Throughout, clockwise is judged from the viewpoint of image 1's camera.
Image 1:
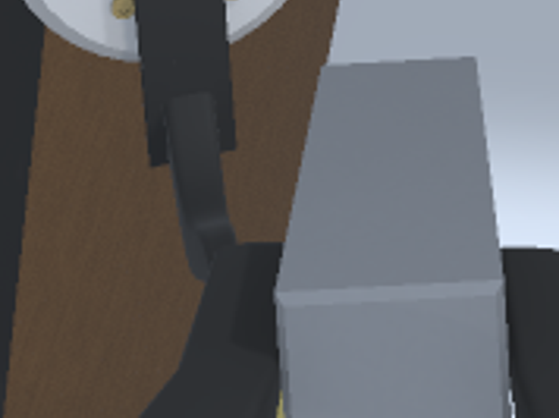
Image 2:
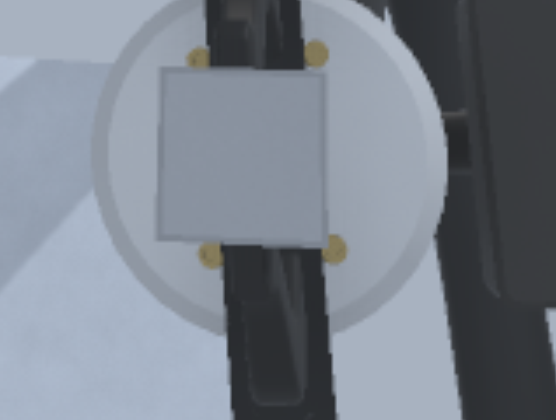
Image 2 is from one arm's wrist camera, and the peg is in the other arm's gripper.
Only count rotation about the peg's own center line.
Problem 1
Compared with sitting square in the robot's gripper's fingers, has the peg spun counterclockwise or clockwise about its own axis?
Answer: counterclockwise
